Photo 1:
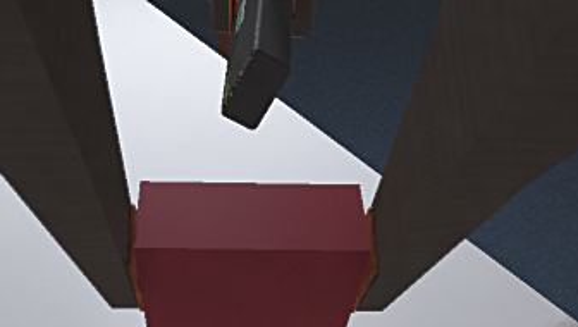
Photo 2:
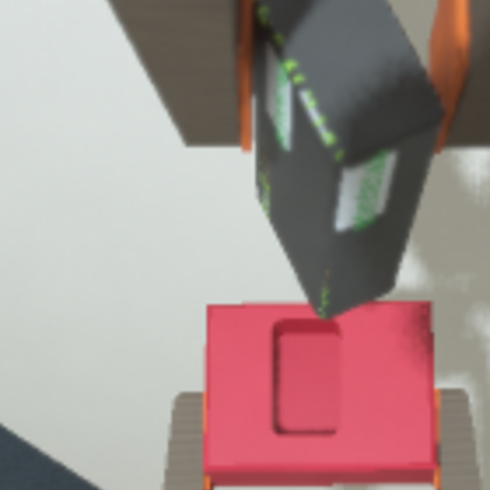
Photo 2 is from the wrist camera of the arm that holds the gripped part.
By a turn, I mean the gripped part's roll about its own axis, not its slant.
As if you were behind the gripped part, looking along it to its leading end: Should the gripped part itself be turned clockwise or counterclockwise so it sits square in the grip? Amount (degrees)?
Clockwise, 25 degrees

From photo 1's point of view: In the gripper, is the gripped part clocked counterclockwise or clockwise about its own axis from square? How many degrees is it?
Clockwise, 25 degrees

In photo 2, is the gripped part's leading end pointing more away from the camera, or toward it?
Away

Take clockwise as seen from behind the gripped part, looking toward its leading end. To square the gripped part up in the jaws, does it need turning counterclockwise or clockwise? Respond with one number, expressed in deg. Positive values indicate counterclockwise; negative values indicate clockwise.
-25

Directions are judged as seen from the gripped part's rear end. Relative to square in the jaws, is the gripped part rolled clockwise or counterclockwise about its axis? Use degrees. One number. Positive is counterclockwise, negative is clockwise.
25
